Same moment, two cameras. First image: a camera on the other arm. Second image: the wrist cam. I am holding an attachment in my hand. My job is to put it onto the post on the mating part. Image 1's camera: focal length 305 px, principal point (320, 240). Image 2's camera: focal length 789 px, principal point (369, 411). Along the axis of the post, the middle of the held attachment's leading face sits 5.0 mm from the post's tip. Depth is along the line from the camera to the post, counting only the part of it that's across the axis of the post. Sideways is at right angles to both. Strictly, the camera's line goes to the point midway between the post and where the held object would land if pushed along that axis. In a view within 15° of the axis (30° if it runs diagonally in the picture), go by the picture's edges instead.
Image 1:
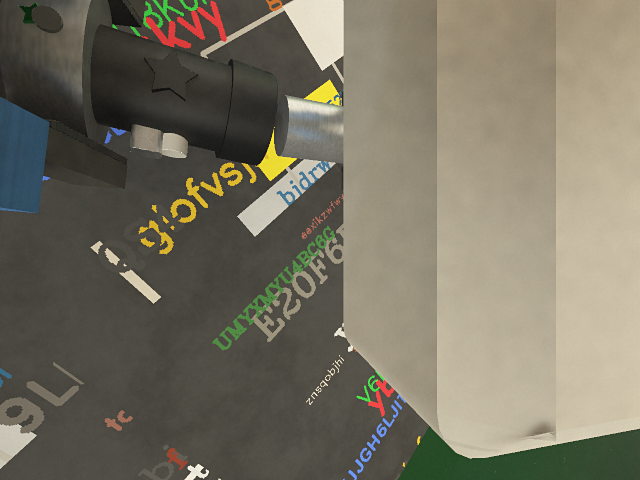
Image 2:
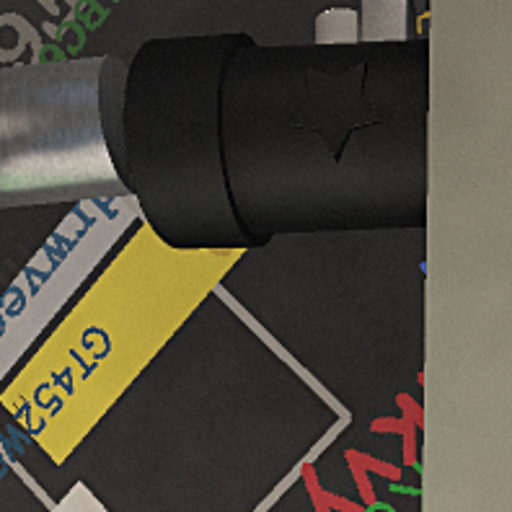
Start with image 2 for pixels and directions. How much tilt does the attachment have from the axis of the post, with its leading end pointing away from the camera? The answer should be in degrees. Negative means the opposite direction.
6
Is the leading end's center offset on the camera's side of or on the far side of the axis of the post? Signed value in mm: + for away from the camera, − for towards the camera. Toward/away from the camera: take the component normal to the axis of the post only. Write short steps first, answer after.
Image 2: leading end at (170, 148), post at (126, 127)
Image 1: leading end at (263, 121), post at (280, 126)
Let g be the gap along the axis, d the offset away from image 2's camera, and s the offset downward in image 2
s ≈ 3.6 mm
In image 2 it looks 5.7 mm out along the axis: 0.94 g + 0.34 d - 0.01 s = 5.7
In image 1 it looks -0.7 mm across the axis (down is positive): 0.67 d - 0.74 s = -0.7
Solving: g = 5.0 mm, d = 2.9 mm
So: 2.9
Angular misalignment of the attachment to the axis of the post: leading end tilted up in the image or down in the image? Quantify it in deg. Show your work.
Leading end at (170, 148)
30 mm back along its center line: (366, 139)
If it were straight, that would be at (368, 128)
The difference has a component of 10.2 px down in the image
At about 7.31 px/mm, that's 10.2 / 7.31 = 1.4 mm
Its back end leans asin(1.4 / 30) = 3° that way, so its leading end points up in the image
So: Up, 3 deg
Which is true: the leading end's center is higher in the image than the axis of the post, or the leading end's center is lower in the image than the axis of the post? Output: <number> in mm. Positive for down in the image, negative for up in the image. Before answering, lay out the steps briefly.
Leading end at (170, 148), post at (126, 127)
Gap along the axis ≈ 5.0 mm
Pushed straight on, it lands at (138, 151)
Its miss has a component of 25.7 px down in the image
Scale that way ≈ 7.22 px/mm
Offset = 25.7 / 7.22 = 3.6 mm
So: 3.6
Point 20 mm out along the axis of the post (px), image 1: (217, 116)
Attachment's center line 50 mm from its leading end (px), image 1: (78, 70)
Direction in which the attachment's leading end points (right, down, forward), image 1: [0.89, 0.09, 0.45]
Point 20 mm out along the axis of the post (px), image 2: (261, 112)
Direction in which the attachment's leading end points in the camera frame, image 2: [-0.98, -0.02, 0.18]
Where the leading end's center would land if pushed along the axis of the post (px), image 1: (277, 123)
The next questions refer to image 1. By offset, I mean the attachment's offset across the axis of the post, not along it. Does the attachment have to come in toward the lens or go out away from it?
in
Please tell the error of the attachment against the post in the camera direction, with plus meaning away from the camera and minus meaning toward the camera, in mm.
+4.6 mm
